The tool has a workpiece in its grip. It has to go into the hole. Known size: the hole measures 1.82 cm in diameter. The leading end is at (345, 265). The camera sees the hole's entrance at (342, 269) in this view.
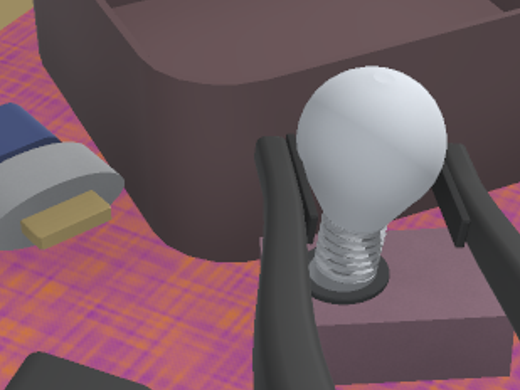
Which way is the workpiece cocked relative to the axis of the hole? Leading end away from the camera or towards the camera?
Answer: Towards

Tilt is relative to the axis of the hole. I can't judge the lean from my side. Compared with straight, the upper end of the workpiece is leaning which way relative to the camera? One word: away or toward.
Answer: away

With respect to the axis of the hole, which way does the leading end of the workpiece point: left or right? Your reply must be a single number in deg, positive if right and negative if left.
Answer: -9

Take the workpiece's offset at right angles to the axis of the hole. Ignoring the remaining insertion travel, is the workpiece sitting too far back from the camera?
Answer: No.

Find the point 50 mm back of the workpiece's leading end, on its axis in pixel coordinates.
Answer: (379, 101)

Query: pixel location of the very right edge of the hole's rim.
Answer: (376, 270)

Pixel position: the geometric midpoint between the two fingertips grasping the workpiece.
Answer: (359, 149)

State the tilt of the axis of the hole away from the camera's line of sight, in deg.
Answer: 51°

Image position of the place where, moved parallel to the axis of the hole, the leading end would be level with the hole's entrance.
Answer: (345, 288)

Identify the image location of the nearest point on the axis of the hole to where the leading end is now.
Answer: (342, 247)
